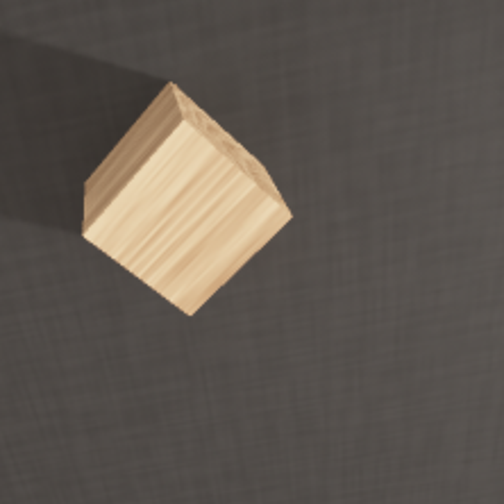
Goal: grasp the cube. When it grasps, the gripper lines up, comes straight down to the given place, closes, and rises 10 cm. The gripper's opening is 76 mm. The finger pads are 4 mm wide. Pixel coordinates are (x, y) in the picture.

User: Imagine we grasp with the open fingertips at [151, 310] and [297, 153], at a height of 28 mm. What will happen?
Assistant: It's held firmly, and lifts cleanly.
